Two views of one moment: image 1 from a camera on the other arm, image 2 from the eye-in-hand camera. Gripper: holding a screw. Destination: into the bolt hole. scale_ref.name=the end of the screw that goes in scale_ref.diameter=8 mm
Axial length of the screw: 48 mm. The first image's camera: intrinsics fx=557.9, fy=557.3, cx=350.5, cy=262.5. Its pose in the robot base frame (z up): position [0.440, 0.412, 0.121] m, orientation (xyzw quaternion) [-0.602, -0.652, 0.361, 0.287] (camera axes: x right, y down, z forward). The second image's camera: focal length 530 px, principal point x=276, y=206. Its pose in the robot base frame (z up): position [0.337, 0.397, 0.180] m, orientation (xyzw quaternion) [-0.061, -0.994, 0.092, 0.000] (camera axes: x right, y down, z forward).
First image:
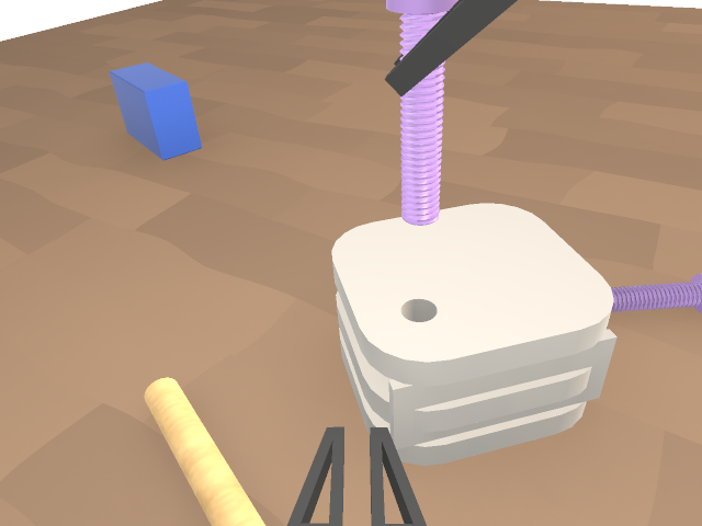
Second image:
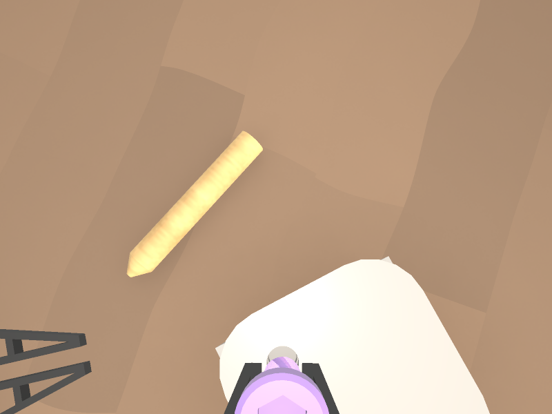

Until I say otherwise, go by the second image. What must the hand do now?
It's lined up and straight, so push it straight in.
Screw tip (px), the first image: x=420, y=216
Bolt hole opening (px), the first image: x=419, y=310
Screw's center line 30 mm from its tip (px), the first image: x=422, y=70
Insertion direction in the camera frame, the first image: [0.06, 0.82, 0.57]
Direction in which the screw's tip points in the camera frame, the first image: [0.06, 0.81, 0.58]
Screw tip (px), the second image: x=282, y=375
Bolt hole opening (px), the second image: x=282, y=362
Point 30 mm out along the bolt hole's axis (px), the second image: x=282, y=378
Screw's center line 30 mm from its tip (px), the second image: x=282, y=399
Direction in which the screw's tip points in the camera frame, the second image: [0.01, 0.18, 0.98]
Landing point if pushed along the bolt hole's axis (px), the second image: x=282, y=362
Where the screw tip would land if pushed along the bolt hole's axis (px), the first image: x=418, y=310
